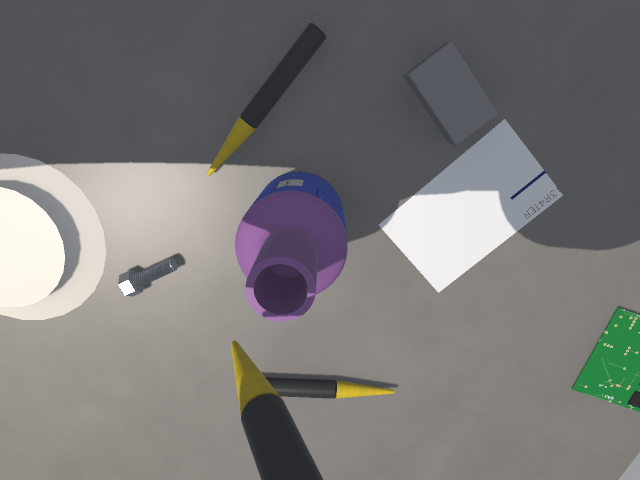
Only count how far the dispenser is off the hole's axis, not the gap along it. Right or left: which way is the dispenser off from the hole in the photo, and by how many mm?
Left, 9 mm
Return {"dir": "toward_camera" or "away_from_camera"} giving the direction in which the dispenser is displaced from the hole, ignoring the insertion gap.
{"dir": "away_from_camera"}
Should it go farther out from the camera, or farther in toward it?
Farther in toward the camera, 15 mm.
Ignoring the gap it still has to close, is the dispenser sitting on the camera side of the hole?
No
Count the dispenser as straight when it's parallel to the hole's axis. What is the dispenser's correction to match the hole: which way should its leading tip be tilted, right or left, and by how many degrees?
Right, 21 degrees
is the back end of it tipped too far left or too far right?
right
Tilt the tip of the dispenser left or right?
Right
